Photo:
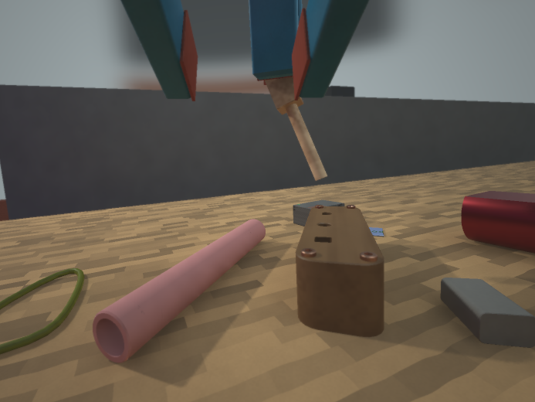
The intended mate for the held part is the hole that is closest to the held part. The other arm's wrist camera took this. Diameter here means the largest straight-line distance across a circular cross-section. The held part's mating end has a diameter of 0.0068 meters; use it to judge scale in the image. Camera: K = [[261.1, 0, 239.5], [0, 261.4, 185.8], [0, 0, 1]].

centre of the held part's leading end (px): (321, 178)
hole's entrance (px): (324, 224)
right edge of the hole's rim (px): (331, 224)
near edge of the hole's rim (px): (324, 226)
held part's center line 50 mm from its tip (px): (287, 98)
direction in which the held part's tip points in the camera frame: [0.36, 0.93, -0.10]
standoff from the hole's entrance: 25 mm
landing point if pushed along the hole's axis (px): (322, 222)
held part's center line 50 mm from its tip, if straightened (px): (319, 85)
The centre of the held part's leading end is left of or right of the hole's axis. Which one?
left
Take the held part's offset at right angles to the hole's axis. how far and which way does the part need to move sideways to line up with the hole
1 mm right
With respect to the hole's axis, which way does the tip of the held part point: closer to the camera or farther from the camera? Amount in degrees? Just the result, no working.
closer, 6 deg
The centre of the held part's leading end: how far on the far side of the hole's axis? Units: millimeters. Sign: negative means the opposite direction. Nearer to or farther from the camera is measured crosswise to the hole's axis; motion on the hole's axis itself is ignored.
+5
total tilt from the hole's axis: 22 deg
